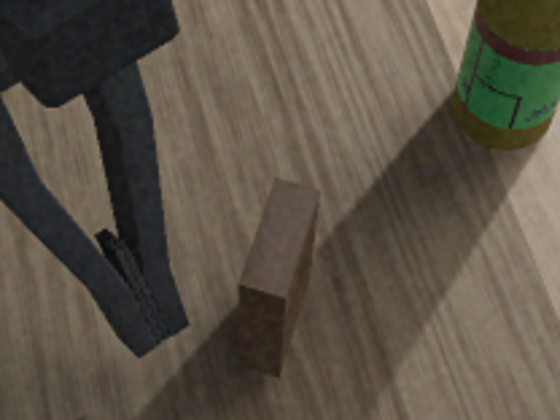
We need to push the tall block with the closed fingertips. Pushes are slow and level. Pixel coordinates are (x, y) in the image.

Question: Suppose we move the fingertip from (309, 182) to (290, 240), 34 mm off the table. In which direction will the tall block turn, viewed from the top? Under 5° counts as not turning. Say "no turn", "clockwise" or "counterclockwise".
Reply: no turn
